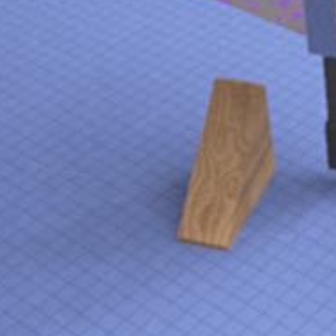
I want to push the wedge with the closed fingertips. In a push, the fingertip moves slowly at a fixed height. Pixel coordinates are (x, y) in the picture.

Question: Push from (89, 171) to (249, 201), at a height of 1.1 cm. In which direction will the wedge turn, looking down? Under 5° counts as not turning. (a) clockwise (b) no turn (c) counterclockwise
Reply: c
